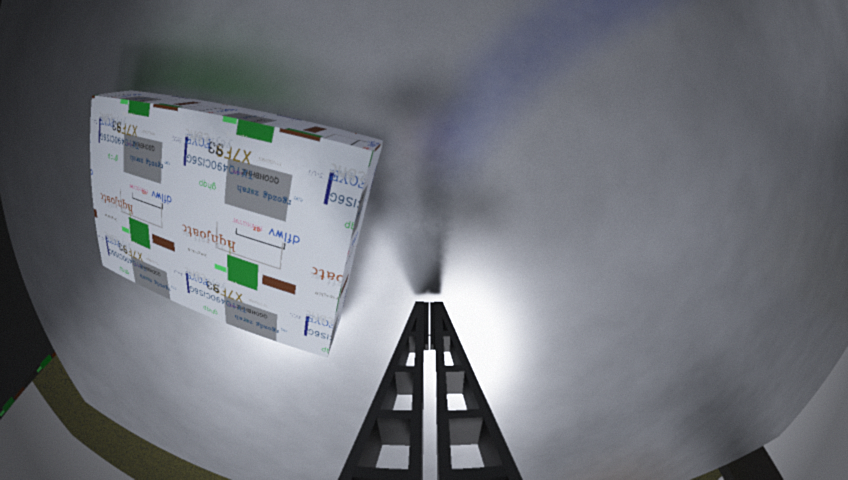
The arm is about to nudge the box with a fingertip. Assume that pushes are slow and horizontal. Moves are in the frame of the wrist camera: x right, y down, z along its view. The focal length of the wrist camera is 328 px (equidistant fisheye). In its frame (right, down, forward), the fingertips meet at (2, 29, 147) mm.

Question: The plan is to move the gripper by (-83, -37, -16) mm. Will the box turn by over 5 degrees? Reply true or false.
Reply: false

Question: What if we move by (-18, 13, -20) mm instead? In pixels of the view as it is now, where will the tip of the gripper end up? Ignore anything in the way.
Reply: (385, 345)

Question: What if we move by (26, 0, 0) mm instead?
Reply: (485, 304)
